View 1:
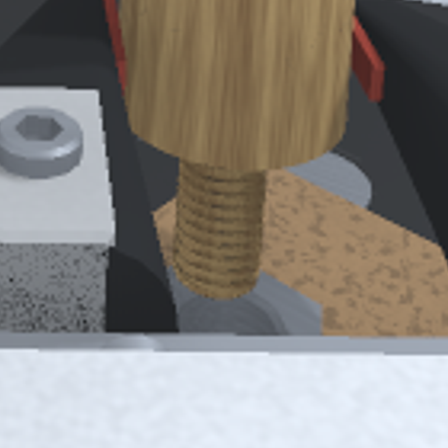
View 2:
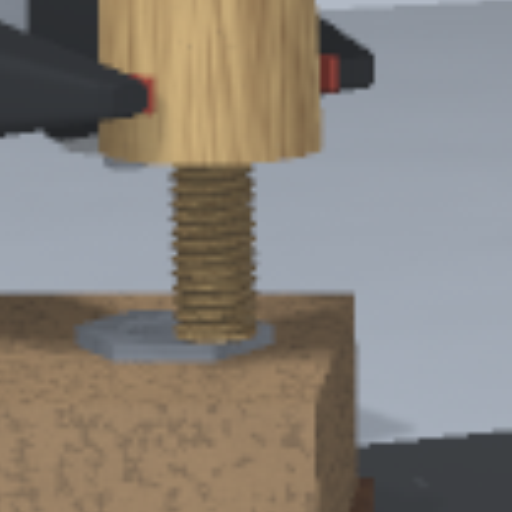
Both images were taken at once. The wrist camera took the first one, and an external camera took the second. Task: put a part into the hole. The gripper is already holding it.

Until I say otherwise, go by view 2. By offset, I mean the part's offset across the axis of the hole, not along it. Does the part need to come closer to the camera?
No.

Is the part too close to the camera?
Yes.

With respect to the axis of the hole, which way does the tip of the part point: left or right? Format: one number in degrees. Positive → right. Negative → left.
0
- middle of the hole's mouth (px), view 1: (225, 323)
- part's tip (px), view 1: (215, 271)
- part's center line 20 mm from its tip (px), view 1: (226, 114)
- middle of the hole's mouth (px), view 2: (173, 326)
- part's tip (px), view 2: (215, 335)
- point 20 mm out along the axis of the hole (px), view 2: (169, 155)
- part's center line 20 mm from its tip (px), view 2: (211, 161)
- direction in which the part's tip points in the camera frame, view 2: [0.00, 0.98, 0.21]
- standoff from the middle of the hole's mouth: 0.1 mm
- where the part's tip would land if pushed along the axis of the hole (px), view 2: (215, 336)
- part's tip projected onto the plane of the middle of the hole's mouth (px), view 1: (215, 272)

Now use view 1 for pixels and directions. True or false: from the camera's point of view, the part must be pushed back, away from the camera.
False

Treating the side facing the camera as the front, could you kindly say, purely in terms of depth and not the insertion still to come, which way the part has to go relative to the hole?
Toward the front

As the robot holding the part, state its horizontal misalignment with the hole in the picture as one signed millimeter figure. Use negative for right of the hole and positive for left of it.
+1.6 mm

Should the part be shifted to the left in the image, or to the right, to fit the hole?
It should be shifted to the right.
